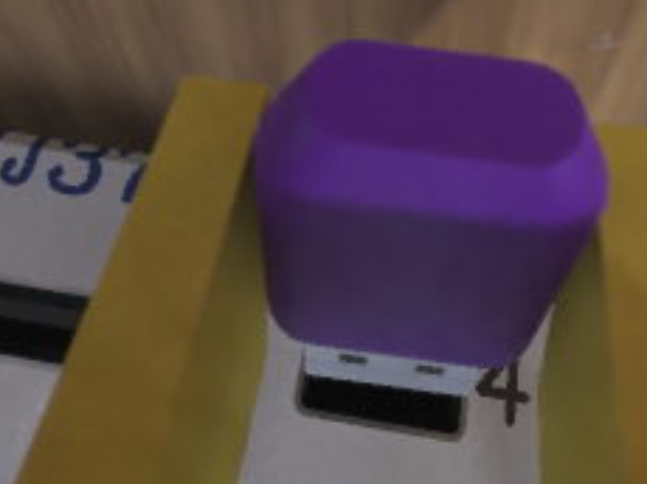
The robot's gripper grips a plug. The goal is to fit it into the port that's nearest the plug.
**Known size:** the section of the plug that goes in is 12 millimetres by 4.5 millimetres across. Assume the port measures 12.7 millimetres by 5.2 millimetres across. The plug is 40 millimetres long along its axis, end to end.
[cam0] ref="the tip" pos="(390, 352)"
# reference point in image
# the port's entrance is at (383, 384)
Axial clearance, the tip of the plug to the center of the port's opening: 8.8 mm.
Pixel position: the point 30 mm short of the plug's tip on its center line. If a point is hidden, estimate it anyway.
(425, 187)
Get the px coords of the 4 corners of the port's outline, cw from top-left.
(311, 335), (465, 362), (458, 435), (298, 407)
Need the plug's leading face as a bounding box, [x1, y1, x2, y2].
[304, 309, 472, 397]
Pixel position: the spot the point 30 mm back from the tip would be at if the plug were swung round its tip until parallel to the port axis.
(421, 233)
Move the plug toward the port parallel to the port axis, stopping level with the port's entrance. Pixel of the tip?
(384, 374)
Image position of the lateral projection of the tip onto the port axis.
(389, 363)
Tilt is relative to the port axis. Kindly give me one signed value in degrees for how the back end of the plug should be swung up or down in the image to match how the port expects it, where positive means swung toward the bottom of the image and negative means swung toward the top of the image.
+4°
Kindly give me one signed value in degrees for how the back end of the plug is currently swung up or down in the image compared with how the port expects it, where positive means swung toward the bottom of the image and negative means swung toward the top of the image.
-4°
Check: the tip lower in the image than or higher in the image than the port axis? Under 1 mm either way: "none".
none
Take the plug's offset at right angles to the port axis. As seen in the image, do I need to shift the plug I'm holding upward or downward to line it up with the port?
downward
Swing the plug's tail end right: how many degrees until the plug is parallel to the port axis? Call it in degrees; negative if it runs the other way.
0
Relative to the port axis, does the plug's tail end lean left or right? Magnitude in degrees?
0°
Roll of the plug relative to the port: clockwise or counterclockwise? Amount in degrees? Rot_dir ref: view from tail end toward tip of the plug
Counterclockwise, 2°
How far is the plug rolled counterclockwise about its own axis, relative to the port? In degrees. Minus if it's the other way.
2
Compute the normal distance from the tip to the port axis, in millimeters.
0.7 mm
